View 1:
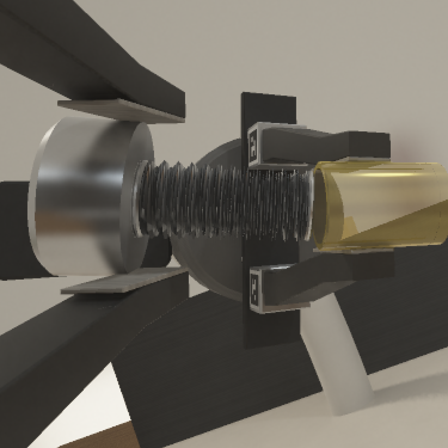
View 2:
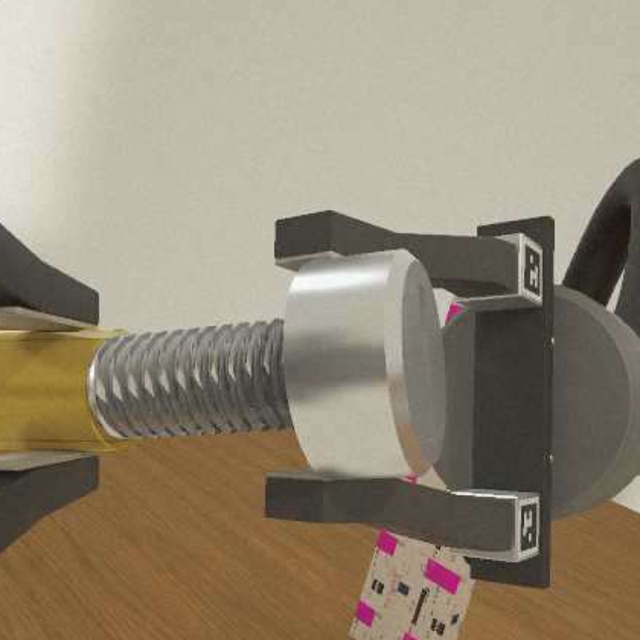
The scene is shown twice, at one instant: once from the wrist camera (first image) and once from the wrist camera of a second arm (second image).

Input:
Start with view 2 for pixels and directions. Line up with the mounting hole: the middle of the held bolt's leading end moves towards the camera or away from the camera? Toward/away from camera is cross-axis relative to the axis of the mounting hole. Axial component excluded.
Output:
Away
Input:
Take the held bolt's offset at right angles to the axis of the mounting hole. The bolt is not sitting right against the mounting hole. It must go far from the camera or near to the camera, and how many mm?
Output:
Far from the camera, by 4 mm.
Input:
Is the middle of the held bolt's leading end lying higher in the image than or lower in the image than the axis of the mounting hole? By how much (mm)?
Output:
0 mm
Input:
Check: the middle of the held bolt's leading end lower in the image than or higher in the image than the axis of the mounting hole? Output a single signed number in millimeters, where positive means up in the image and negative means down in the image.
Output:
0
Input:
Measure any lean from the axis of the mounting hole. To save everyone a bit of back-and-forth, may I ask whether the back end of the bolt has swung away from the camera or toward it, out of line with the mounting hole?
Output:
Toward
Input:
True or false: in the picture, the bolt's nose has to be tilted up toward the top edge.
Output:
True
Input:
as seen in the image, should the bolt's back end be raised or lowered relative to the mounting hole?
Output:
it should be lowered.
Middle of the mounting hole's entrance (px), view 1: (318, 206)
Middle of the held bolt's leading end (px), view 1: (311, 205)
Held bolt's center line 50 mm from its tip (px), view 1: (102, 196)
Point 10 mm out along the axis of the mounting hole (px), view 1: (279, 207)
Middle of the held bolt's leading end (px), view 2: (119, 388)
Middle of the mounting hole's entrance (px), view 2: (124, 390)
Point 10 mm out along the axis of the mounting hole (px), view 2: (172, 390)
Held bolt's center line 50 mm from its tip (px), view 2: (372, 366)
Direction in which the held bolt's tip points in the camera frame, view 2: [-0.97, 0.07, 0.25]
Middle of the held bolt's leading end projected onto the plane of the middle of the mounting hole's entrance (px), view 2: (114, 388)
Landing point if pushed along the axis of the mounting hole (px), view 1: (315, 205)
